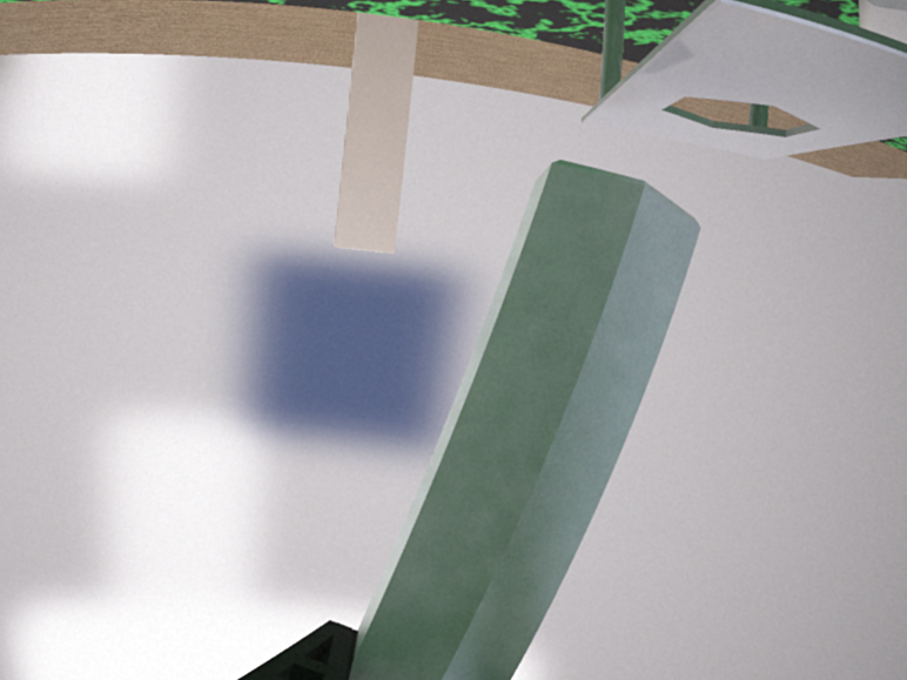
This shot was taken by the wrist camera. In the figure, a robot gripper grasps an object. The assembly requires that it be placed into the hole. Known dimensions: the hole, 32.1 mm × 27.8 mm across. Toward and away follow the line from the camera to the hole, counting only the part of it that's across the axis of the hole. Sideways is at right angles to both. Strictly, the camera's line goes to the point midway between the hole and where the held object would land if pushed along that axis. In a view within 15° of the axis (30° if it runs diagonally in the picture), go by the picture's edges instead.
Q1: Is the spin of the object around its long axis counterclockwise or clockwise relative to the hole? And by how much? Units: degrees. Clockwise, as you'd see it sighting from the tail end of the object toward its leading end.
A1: clockwise, 3 degrees
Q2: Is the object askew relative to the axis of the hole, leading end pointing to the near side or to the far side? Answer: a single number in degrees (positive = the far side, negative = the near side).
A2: +13
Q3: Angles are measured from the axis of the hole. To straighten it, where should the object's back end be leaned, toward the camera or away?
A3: It should be leaned away from the camera.
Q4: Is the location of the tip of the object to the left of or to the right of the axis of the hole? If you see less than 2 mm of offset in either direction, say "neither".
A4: left
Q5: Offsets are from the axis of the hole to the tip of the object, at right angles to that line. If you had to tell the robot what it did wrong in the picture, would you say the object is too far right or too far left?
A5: I'd say it's too far left.
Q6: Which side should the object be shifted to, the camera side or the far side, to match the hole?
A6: The far side, 16 mm.
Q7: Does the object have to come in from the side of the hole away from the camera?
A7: No
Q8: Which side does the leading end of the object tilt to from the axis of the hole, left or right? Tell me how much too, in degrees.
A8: right, 10 degrees
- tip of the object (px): (617,195)
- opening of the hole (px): (739,118)
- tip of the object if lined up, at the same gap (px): (729,219)
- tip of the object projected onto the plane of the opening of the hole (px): (628,83)
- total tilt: 16 degrees
